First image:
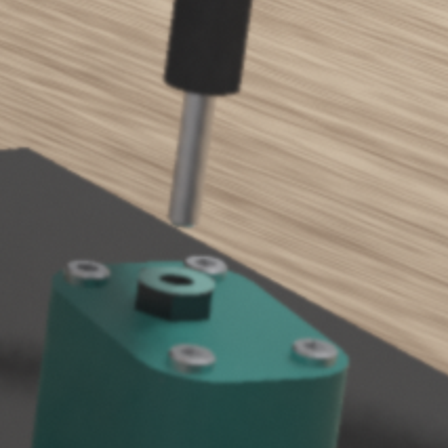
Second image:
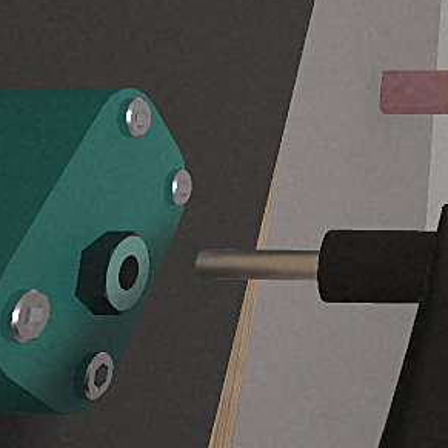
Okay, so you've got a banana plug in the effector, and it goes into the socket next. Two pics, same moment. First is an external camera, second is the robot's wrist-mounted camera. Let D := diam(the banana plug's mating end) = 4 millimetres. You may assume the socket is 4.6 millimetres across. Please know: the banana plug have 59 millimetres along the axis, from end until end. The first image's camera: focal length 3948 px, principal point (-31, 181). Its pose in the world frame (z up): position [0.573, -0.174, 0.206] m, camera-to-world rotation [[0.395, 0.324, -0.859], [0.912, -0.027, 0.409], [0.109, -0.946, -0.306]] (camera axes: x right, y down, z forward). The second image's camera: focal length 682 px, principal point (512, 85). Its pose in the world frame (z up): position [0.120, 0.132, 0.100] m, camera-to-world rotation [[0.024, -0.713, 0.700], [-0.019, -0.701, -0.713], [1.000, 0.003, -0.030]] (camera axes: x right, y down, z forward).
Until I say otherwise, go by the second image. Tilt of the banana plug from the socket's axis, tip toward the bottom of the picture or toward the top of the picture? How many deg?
0°
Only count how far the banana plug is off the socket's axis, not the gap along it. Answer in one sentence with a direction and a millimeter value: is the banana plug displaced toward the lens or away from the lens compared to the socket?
It is displaced 2.3 mm away from the lens.
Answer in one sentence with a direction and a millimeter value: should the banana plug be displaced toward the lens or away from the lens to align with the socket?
It should be displaced 2.3 mm toward the lens.
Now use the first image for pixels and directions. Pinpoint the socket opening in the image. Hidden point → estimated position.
(176, 280)
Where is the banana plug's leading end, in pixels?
(182, 224)
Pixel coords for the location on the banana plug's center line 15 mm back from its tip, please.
(198, 108)
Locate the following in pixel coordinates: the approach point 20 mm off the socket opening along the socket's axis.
(196, 127)
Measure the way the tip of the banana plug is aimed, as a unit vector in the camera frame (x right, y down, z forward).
[-0.11, 0.95, 0.30]
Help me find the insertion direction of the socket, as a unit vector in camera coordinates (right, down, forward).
[-0.11, 0.95, 0.31]
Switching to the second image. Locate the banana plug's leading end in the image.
(198, 263)
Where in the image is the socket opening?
(128, 272)
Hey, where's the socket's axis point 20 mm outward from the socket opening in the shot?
(276, 274)
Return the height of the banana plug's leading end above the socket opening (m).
0.0082
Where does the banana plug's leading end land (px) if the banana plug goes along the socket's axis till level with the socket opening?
(139, 263)
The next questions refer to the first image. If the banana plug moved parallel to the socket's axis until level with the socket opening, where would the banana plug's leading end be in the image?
(174, 287)
